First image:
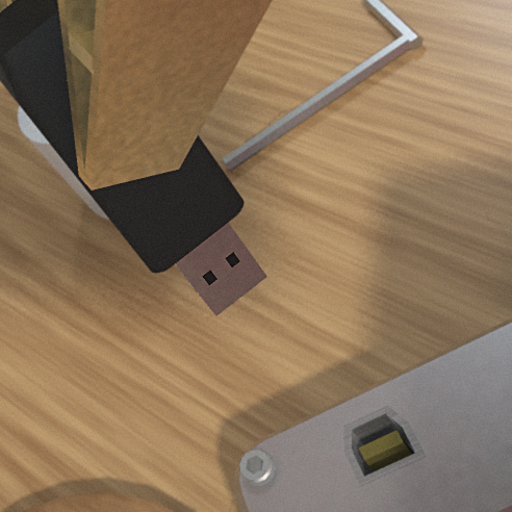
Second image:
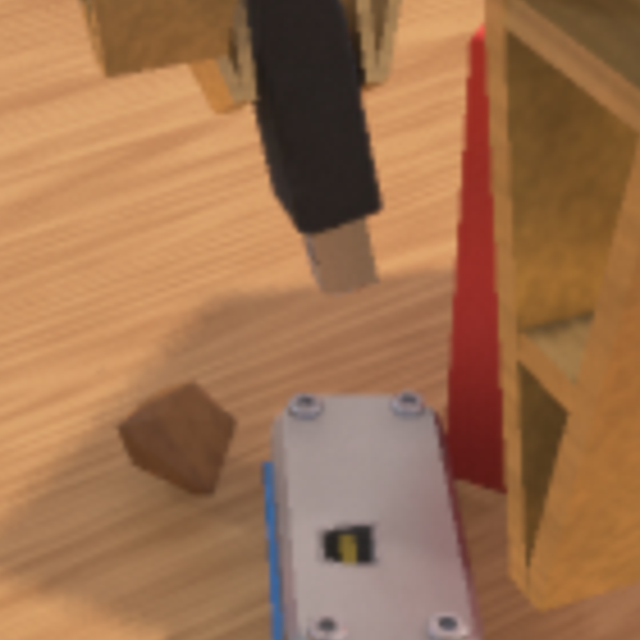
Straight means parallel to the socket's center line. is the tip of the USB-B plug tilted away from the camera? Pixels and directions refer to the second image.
yes
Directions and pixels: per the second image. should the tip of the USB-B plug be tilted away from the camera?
no
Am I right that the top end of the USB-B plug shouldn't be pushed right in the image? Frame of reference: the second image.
No
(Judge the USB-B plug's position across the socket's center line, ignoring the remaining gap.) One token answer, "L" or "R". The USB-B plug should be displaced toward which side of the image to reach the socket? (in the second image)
R
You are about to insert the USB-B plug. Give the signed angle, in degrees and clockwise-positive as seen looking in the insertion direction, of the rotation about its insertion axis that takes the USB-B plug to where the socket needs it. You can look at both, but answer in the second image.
+15°
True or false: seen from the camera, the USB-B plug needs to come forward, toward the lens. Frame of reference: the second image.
False
